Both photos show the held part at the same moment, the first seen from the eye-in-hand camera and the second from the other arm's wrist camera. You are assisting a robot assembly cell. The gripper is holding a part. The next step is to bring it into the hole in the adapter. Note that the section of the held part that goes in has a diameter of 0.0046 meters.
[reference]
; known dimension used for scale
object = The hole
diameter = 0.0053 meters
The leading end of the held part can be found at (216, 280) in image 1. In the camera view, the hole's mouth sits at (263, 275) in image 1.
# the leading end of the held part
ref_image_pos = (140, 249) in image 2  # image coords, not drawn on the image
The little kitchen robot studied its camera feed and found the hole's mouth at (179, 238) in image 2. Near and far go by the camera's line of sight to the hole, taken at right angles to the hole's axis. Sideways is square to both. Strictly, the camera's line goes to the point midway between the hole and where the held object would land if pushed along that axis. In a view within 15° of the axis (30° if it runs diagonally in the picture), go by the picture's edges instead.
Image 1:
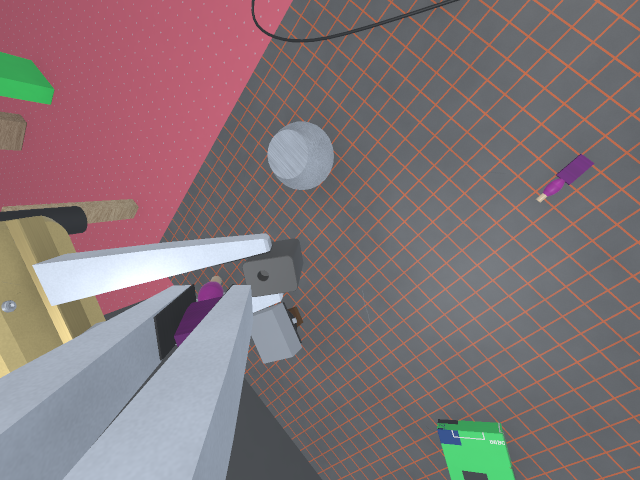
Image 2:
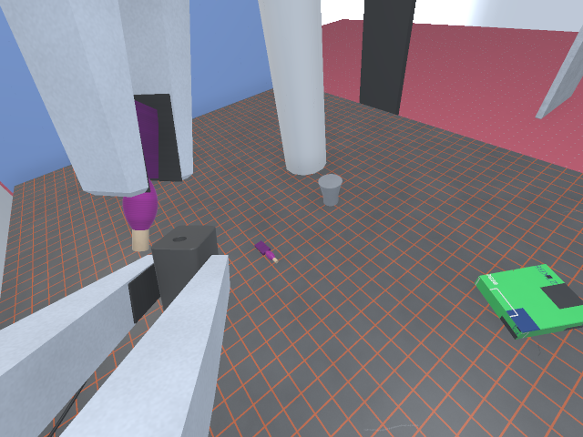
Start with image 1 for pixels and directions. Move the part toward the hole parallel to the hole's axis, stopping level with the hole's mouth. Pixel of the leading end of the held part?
(220, 276)
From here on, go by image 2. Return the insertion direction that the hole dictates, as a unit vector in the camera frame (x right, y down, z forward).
[0.01, 0.94, 0.33]
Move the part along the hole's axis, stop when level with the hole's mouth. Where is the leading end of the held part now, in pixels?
(143, 263)
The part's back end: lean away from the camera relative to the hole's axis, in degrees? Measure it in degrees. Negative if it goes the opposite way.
6
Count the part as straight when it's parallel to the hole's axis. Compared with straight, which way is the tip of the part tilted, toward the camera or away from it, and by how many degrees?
Toward the camera, 6°
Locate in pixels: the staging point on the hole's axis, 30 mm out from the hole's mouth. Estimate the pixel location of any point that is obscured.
(167, 161)
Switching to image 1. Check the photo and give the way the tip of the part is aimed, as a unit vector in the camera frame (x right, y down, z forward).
[-0.18, -0.27, 0.94]
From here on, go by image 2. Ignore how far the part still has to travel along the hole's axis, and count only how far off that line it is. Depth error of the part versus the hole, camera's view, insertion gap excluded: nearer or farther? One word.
nearer
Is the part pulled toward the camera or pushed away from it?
pulled
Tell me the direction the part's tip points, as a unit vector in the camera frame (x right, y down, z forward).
[-0.09, 0.98, 0.16]
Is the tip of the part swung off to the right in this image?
No.
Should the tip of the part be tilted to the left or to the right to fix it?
The tip should be tilted to the right.
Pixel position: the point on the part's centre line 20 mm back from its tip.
(140, 186)
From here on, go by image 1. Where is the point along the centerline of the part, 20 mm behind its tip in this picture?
(208, 301)
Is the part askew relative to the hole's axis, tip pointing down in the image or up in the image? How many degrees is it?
3° up
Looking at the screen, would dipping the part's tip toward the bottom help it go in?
Yes
